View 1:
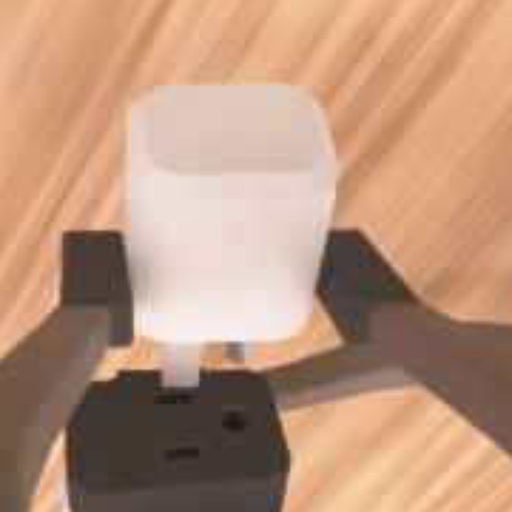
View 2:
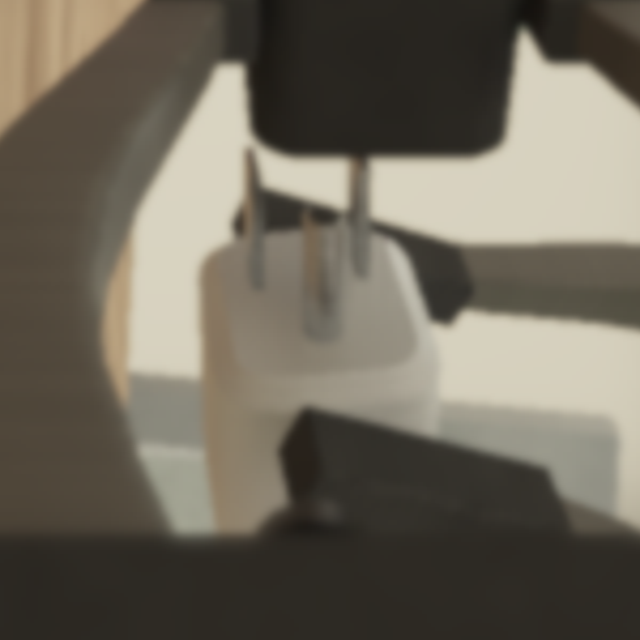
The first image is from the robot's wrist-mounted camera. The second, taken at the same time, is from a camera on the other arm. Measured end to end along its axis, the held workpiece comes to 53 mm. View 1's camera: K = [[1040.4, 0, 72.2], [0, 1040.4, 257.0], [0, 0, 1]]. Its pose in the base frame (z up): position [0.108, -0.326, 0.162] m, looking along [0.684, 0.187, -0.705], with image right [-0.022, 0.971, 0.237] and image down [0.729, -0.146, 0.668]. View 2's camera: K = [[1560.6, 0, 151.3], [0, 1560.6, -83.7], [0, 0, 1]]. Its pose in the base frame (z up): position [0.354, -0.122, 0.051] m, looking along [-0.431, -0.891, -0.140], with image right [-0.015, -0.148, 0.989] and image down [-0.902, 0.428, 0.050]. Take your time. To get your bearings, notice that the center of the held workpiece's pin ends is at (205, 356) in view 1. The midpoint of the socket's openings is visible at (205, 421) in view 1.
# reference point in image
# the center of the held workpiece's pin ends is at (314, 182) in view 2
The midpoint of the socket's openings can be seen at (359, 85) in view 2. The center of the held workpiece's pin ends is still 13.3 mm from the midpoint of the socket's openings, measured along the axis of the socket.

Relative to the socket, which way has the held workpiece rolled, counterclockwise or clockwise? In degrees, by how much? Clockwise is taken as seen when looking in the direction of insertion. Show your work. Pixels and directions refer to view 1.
Across its tip, its midline runs from (160, 357) to (250, 355)
Matched to the socket, that would run from (160, 360) to (249, 352)
So it's rolled about 5° clockwise
So: Clockwise, 5°

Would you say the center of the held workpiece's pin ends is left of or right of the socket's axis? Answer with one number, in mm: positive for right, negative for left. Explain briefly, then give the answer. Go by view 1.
Tip at (205, 356), socket at (205, 421)
Gap along the axis ≈ 13.3 mm
Pushed straight in, it lands at (200, 403)
Its miss has a component of 6.3 px left
Scale that way ≈ 5.34 px/mm
Offset = 6.3 / 5.34 = 1.2 mm
So: -1.2

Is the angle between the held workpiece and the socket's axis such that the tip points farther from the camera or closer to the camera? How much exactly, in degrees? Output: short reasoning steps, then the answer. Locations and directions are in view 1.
If it were straight, the held workpiece would be seen about 42° from end-on
It's seen about 40° from end-on
Its tail end leans 42 - 40 = 2° closer to the camera, so its tip points farther from the camera
So: Farther, 2°

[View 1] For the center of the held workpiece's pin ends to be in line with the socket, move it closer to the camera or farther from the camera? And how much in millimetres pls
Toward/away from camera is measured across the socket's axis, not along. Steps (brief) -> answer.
View 1: tip at (205, 356), socket at (205, 421)
View 2: tip at (314, 182), socket at (359, 85)
Let g be the gap along the axis, d the offset away from view 1's camera, and s the offset to the right in view 1
s ≈ -1.2 mm
In view 1 it looks 11.6 mm out along the axis: 0.63 g + 0.78 d = 11.6
In view 2 it looks -4.2 mm across the axis (right is positive): -0.91 d + 0.41 s = -4.2
Solving: g = 13.4 mm, d = 4.1 mm
So: Closer, 4.1 mm
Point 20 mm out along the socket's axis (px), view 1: (212, 348)
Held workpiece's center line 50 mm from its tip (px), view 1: (229, 140)
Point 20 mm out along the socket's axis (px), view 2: (348, 229)
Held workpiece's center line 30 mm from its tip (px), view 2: (313, 378)
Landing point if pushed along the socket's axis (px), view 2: (320, 84)
